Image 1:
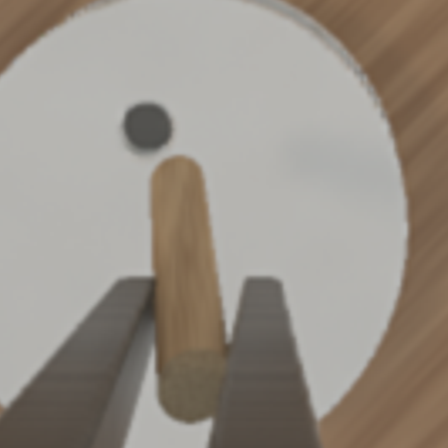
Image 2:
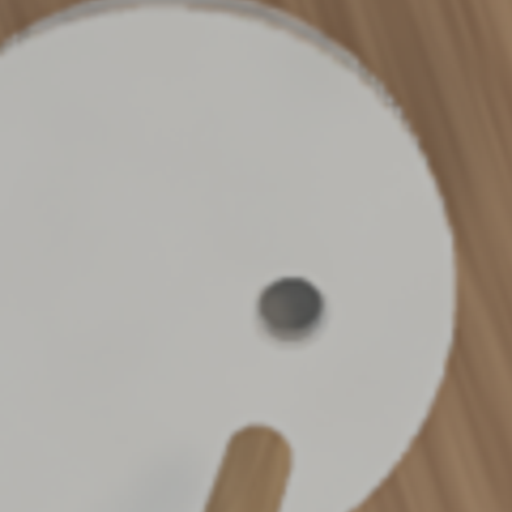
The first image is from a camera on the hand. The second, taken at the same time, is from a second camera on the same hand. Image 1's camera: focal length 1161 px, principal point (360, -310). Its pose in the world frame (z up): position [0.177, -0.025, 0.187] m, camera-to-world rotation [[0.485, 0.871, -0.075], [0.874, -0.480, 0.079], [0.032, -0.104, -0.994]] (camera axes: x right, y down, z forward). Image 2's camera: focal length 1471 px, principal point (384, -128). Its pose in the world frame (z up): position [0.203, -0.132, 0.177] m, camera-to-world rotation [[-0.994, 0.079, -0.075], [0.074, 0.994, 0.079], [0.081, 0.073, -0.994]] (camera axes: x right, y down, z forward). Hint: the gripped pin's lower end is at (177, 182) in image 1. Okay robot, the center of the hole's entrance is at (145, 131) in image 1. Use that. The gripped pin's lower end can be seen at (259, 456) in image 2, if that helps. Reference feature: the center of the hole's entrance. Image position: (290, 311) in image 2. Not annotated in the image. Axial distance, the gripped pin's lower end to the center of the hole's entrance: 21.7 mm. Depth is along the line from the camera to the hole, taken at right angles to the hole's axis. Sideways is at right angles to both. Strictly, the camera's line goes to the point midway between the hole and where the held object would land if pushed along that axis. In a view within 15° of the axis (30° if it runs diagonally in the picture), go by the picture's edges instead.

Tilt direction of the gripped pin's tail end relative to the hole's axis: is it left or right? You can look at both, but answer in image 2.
left

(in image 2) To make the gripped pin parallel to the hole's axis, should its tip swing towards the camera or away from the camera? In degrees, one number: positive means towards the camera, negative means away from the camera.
-6

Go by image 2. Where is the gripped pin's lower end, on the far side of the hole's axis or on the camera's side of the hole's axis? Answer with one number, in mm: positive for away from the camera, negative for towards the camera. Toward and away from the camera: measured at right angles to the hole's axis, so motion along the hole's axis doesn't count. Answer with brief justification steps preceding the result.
Image 2: tip at (259, 456), hole at (290, 311)
Image 1: tip at (177, 182), hole at (145, 131)
Let g be the gap along the axis, d the offset away from image 2's camera, and s the offset to the right in image 2
s ≈ -3.6 mm
In image 2 it looks 13.5 mm out along the axis: 0.36 g + 0.93 d + 0.03 s = 13.5
In image 1 it looks 3.4 mm out along the axis: 0.29 g - 0.78 d - 0.56 s = 3.4
Solving: g = 21.6 mm, d = 6.3 mm
Final answer: 6.3

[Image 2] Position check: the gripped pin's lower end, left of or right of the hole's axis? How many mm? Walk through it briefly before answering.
Tip at (259, 456), hole at (290, 311)
Gap along the axis ≈ 21.7 mm
Pushed straight in, it lands at (259, 367)
Its miss has a component of 32.0 px left
Scale that way ≈ 8.82 px/mm
Offset = 32.0 / 8.82 = 3.6 mm
Final answer: left, 3.6 mm
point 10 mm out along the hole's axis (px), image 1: (134, 151)
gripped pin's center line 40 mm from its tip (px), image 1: (193, 369)
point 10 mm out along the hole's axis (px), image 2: (292, 346)
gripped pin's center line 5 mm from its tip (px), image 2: (250, 485)
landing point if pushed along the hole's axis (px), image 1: (195, 134)
